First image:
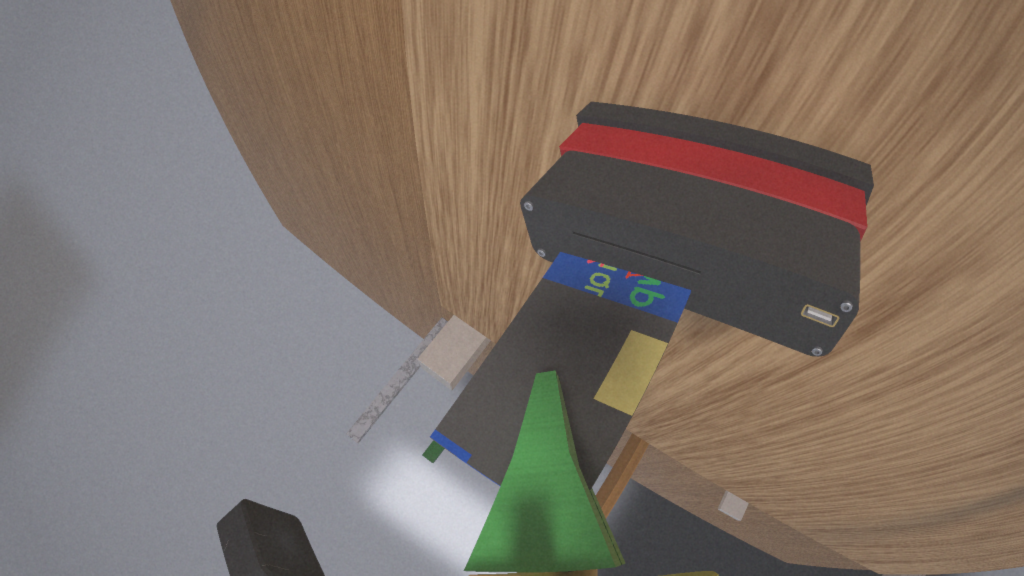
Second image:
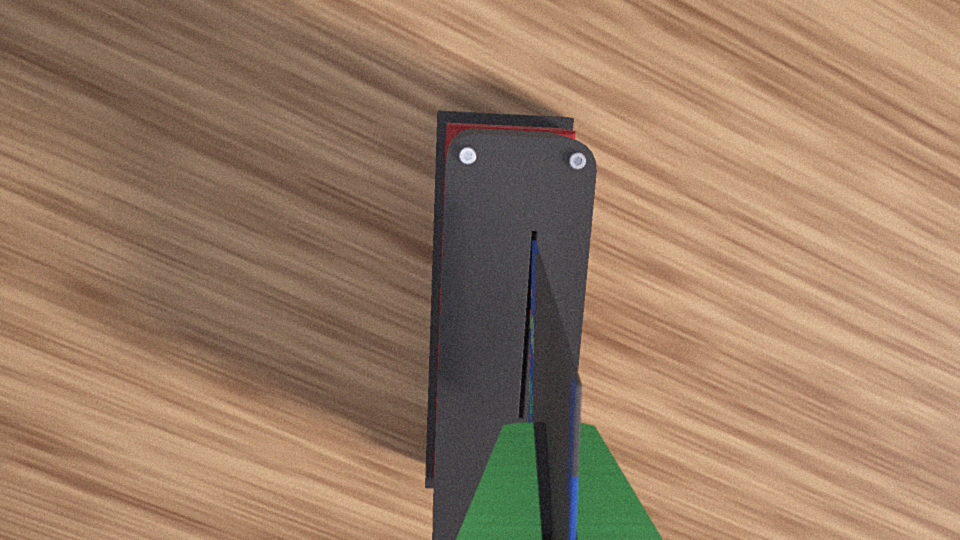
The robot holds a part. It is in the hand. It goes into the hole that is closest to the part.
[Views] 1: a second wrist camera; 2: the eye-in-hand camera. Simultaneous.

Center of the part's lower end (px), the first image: x=622, y=269
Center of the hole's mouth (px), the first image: x=633, y=251
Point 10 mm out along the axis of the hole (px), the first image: x=622, y=269
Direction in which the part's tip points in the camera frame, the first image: [0.54, -0.74, 0.39]
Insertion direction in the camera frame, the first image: [0.56, -0.71, 0.42]
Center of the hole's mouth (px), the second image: x=527, y=328
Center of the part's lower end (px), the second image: x=531, y=341
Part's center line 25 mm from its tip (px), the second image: x=538, y=381
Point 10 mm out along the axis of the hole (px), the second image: x=531, y=341
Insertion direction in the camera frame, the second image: [-0.04, -0.25, 0.97]
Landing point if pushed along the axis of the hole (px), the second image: x=527, y=328
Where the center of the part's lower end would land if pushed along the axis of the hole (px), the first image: x=633, y=251
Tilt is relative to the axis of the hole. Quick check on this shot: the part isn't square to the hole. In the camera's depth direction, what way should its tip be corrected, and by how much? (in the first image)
Away from the camera, 3°
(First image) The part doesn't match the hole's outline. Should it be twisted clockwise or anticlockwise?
clockwise
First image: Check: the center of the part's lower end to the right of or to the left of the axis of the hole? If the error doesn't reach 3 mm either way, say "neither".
neither
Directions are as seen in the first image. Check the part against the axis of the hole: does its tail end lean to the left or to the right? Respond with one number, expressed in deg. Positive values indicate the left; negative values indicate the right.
-1
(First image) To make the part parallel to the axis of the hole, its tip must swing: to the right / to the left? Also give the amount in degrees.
1° right
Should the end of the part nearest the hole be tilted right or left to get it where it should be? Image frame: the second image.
left
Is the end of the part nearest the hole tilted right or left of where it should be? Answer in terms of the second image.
right
